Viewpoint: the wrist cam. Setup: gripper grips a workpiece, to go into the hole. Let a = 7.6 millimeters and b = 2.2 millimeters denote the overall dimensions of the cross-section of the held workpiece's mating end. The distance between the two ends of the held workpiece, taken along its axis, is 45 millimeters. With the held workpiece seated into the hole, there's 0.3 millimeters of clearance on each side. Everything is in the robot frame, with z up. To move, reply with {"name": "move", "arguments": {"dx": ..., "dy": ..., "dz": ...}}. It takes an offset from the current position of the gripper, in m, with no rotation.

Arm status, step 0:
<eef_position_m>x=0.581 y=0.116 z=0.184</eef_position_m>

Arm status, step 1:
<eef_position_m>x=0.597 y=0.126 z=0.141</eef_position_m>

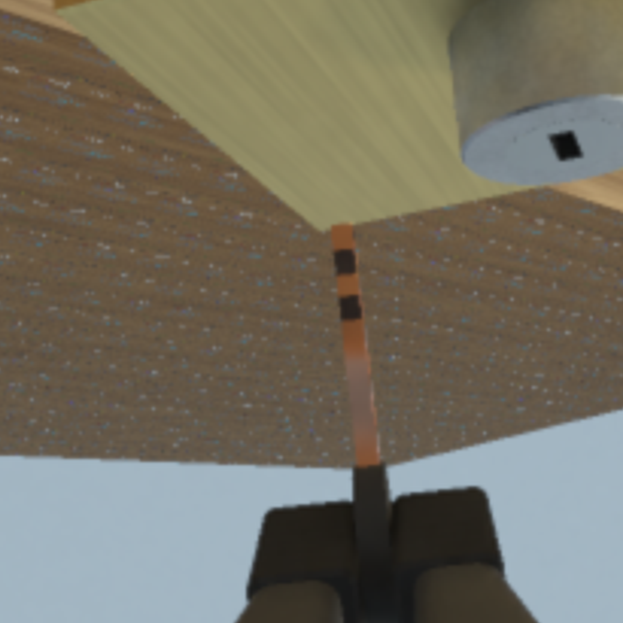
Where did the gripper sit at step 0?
x=0.581 y=0.116 z=0.184
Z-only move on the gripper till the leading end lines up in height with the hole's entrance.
{"name": "move", "arguments": {"dx": 0.000, "dy": 0.000, "dz": -0.009}}
